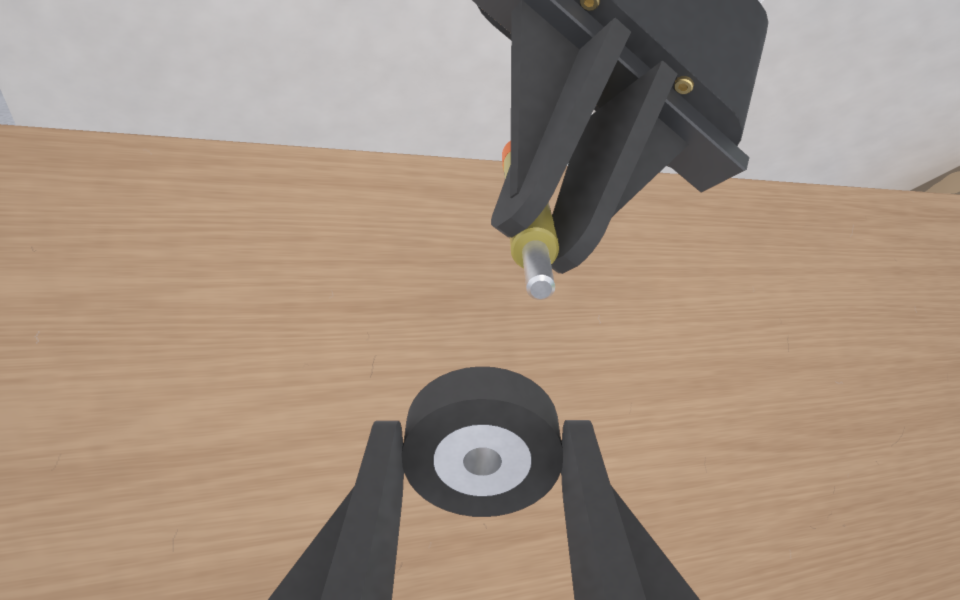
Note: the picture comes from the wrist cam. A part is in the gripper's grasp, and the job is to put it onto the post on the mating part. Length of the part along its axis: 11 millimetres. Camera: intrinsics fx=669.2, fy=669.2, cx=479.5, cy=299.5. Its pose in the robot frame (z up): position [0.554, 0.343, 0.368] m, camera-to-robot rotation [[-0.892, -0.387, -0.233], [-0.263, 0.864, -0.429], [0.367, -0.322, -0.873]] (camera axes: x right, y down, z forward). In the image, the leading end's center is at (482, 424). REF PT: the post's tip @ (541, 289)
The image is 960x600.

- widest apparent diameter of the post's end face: 22 px
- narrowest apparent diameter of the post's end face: 18 px
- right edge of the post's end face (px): (551, 288)
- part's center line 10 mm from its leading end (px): (482, 458)
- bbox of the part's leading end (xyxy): [406, 364, 557, 478]
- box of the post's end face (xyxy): [530, 280, 551, 298]
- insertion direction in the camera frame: [0.00, -0.52, 0.86]
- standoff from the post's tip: 10.7 mm
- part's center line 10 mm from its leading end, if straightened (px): (482, 458)
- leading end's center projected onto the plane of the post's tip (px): (482, 392)
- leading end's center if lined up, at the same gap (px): (545, 317)
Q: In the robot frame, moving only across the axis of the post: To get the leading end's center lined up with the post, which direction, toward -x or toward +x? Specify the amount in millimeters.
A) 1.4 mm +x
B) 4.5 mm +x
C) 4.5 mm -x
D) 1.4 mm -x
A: A
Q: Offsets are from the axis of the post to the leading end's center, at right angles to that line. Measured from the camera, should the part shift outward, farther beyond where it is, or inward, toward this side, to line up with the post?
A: Inward
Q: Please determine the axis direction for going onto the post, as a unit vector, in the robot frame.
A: [0.00, -0.81, -0.58]
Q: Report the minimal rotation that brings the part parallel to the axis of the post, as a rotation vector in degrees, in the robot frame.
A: [0, 0, 0]
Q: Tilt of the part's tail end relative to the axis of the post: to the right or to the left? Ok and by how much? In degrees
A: 0 degrees
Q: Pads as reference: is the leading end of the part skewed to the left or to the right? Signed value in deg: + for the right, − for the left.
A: 0
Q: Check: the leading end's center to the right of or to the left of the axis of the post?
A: left
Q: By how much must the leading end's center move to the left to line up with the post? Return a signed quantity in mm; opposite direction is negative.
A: -14.2
